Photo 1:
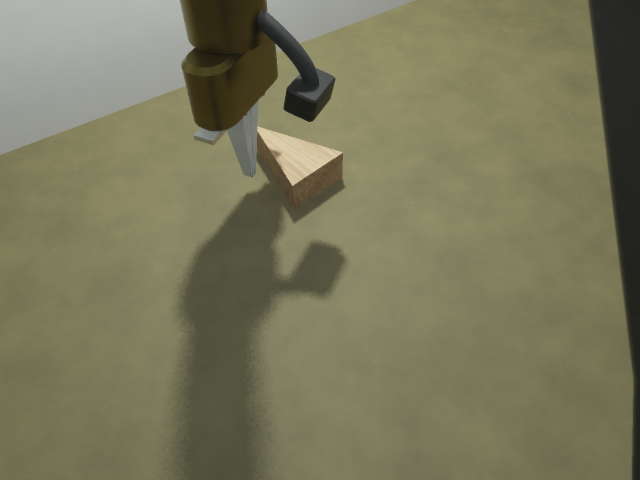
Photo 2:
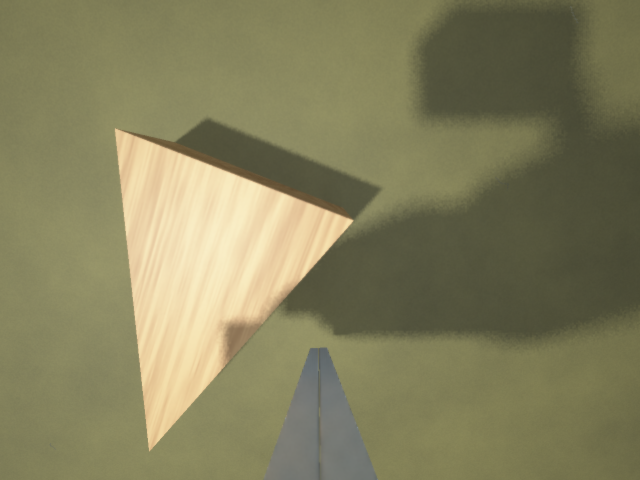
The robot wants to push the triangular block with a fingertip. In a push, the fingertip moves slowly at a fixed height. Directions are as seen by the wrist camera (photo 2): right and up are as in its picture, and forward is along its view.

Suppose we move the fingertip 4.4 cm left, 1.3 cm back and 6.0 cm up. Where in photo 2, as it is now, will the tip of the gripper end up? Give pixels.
(190, 200)

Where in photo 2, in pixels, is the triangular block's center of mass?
(222, 264)

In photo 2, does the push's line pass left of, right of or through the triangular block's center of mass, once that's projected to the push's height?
Right of it

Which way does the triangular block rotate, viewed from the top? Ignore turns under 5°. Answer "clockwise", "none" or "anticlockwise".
anticlockwise

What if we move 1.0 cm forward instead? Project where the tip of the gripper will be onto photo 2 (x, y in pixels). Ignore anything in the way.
(318, 350)

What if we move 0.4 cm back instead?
(318, 363)
